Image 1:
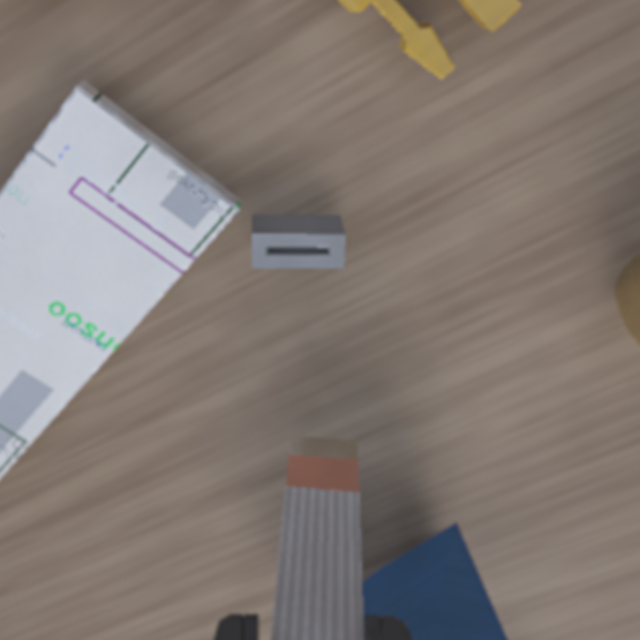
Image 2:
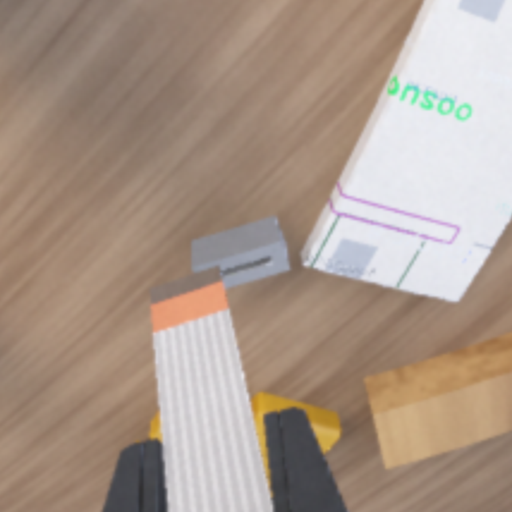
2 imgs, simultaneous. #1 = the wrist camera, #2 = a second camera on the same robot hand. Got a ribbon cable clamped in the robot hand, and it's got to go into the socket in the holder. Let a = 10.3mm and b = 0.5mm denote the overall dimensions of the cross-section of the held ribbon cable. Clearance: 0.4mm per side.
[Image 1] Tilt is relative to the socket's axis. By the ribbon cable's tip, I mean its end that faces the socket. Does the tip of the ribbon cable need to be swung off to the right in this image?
No.
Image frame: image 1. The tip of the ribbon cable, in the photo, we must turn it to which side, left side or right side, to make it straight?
left
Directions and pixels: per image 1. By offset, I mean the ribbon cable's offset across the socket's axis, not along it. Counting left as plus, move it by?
1 mm
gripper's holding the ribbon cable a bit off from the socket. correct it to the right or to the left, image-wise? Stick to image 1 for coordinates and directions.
to the left
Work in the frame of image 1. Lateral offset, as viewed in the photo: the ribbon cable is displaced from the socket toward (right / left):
Right
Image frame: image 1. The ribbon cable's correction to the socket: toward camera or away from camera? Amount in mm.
Toward camera, 20 mm.
